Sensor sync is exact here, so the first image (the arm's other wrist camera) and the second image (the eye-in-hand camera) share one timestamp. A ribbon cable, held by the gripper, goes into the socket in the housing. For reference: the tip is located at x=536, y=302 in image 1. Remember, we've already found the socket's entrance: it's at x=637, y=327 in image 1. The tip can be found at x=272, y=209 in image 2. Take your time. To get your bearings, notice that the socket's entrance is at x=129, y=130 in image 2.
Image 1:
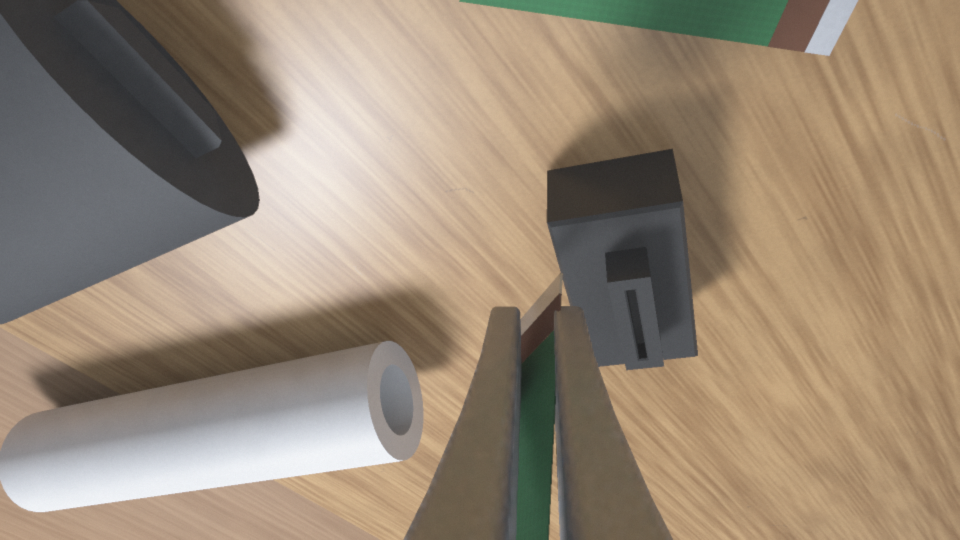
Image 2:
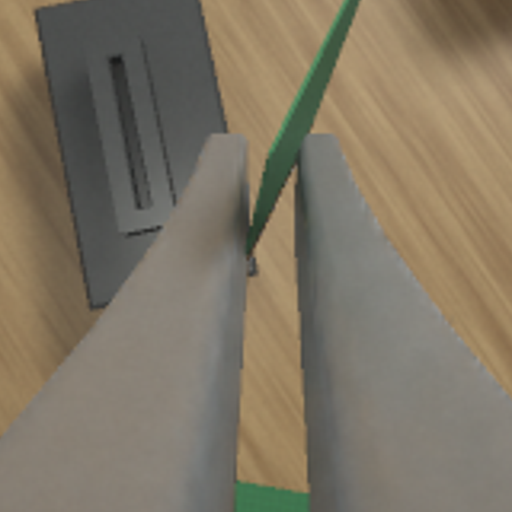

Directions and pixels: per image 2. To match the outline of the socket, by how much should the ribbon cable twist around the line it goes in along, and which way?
Anticlockwise, 38°.
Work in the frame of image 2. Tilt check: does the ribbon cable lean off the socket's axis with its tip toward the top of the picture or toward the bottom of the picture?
Down
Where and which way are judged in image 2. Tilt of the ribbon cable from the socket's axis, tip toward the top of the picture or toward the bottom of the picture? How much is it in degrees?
Down, 7°
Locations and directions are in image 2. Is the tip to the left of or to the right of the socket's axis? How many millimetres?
Right, 18 mm
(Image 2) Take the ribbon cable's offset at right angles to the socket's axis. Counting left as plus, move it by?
18 mm
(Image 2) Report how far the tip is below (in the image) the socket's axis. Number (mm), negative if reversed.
+10
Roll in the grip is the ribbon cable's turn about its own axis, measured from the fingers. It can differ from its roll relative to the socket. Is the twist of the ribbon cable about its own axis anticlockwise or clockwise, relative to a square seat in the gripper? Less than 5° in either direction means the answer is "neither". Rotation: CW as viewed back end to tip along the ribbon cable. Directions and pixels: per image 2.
Clockwise
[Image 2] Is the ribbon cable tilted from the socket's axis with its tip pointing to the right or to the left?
Left
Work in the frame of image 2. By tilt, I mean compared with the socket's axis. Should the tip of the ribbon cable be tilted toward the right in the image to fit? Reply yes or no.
yes
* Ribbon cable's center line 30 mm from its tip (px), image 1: x=523, y=472
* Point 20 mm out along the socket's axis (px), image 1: x=647, y=422
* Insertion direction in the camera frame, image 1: [0.07, -0.72, 0.69]
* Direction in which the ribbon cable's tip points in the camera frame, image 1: [0.11, -0.79, 0.60]
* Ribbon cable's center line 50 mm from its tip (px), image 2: x=320, y=69
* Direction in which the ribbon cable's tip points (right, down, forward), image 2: [-0.06, 0.25, 0.97]
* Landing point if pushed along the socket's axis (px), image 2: x=271, y=211
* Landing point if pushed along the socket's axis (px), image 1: x=536, y=287
